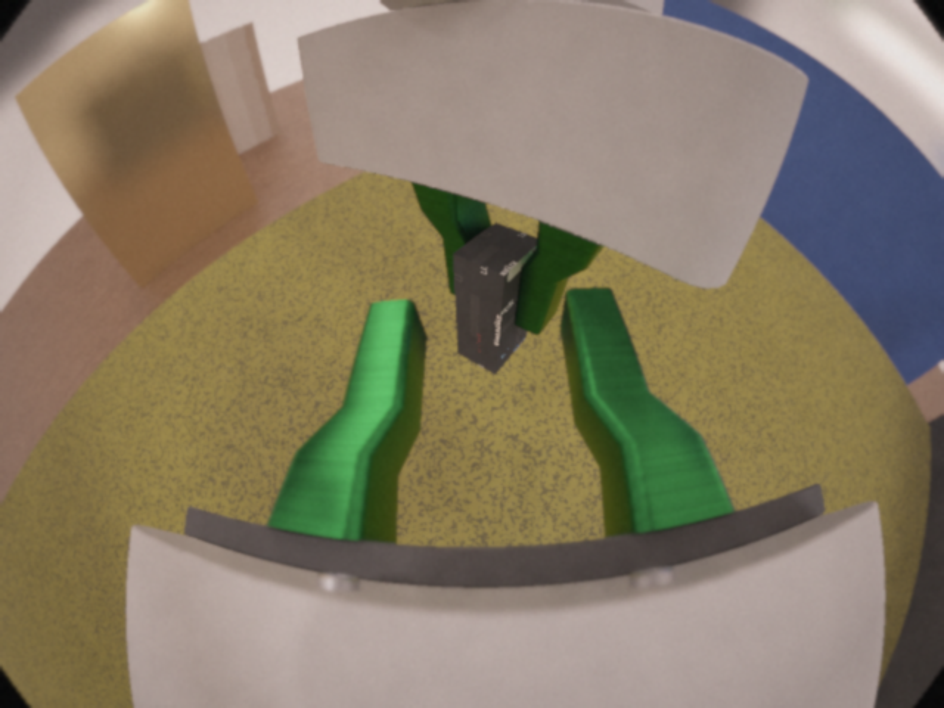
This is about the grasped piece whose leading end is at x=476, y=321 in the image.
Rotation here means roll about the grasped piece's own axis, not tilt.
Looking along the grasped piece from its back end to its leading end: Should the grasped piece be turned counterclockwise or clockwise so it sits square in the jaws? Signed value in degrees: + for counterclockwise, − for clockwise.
0
